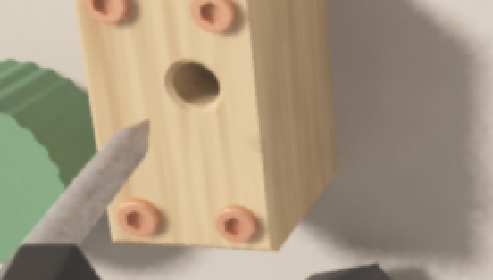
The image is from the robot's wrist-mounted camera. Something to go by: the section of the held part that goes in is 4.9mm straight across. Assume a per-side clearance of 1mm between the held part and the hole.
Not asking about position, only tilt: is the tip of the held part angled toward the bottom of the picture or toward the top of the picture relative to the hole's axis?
up
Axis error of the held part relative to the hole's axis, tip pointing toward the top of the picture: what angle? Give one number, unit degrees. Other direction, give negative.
6.2
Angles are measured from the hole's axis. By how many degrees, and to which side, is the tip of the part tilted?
2.7° to the left
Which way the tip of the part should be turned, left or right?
It should be turned to the right.
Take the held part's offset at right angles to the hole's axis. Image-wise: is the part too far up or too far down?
Too far down
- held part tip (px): [147, 122]
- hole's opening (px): [194, 86]
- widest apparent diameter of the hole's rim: 51 px
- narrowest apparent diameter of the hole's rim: 41 px
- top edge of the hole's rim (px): [189, 64]
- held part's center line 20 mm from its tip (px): [93, 190]
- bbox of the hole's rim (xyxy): [170, 64, 218, 108]
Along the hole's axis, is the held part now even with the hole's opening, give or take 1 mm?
no
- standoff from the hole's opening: 1.30 cm
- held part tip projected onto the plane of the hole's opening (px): [183, 93]
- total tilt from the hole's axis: 6.8°
